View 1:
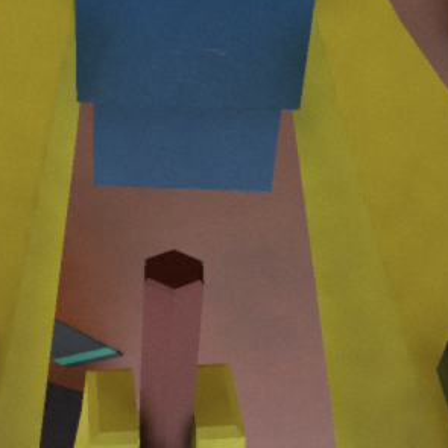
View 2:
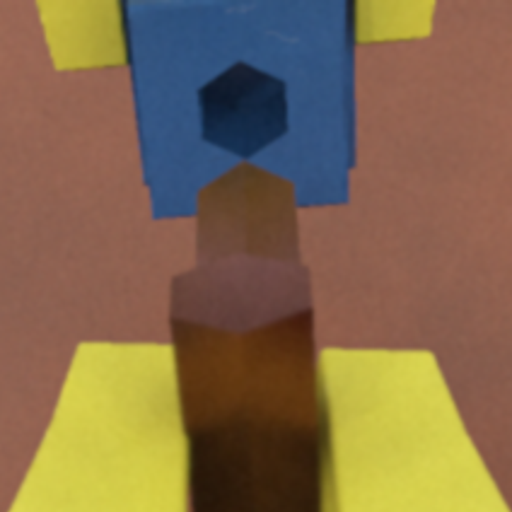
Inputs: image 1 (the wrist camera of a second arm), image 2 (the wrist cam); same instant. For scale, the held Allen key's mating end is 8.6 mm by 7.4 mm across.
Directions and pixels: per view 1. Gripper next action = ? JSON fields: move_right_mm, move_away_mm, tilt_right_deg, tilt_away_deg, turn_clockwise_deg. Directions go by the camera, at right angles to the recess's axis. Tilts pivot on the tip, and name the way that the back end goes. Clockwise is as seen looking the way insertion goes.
{"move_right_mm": -0.1, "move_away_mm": 0.0, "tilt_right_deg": 0, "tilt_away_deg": 0, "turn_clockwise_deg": 0}
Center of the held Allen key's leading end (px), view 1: (174, 268)
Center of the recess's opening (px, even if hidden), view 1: (180, 138)
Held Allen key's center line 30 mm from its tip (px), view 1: (164, 427)
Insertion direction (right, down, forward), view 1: [0.02, -0.86, -0.50]
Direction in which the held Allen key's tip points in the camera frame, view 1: [0.02, -0.86, -0.50]
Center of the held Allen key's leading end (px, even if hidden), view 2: (247, 209)
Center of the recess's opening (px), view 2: (243, 111)
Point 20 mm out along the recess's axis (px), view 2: (246, 211)
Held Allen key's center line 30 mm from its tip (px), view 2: (253, 426)
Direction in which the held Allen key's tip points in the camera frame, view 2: [0.02, -0.65, 0.76]
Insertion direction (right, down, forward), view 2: [0.02, -0.65, 0.76]
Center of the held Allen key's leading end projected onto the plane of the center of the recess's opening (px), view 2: (244, 110)
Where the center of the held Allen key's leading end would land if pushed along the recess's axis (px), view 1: (181, 138)
